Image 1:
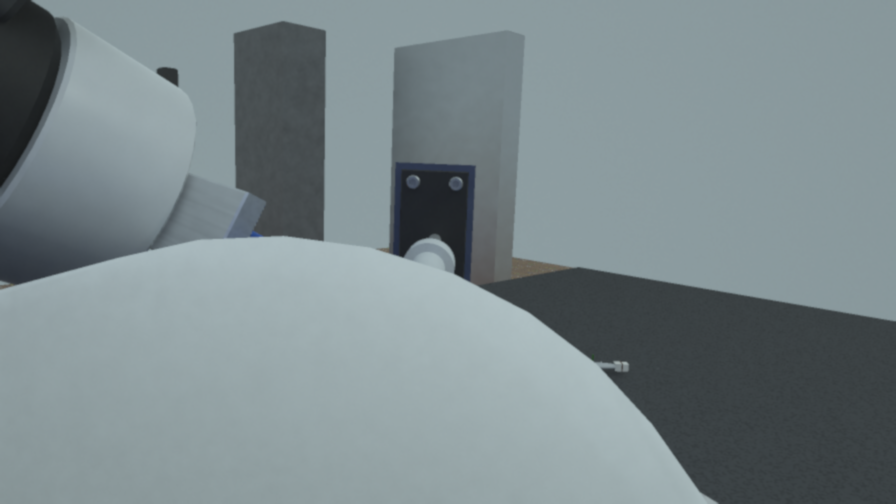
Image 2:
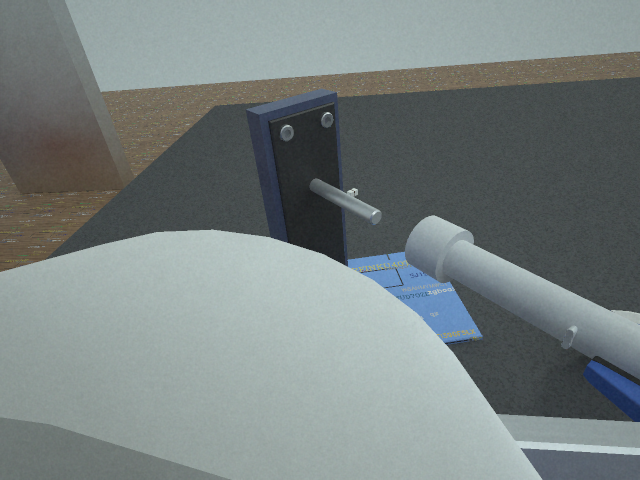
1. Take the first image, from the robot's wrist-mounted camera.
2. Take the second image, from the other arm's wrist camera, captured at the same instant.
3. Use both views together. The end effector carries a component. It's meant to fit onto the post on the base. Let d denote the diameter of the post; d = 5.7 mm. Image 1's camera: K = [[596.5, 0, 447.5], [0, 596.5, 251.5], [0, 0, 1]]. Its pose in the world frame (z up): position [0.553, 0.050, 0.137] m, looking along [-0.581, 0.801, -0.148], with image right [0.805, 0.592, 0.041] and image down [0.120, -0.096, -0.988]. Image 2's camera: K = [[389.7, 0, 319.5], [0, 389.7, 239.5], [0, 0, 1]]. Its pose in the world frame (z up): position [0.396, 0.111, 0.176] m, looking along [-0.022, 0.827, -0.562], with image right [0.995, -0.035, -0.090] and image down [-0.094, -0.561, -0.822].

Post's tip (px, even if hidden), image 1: [429, 253]
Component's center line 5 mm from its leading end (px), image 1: [429, 265]
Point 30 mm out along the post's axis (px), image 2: [445, 254]
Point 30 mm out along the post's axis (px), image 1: [423, 266]
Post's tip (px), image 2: [376, 218]
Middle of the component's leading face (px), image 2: [423, 240]
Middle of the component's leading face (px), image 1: [430, 263]
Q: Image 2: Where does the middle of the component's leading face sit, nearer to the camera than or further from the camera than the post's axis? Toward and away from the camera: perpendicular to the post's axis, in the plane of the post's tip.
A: Further
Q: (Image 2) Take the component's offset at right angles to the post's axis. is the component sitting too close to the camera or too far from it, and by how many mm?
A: too far from the camera, 1.5 mm
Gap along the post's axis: 20.0 mm
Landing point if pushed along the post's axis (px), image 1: [433, 254]
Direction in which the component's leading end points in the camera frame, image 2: [-0.59, -0.41, 0.70]
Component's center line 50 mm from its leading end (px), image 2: [589, 328]
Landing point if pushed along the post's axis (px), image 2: [380, 217]
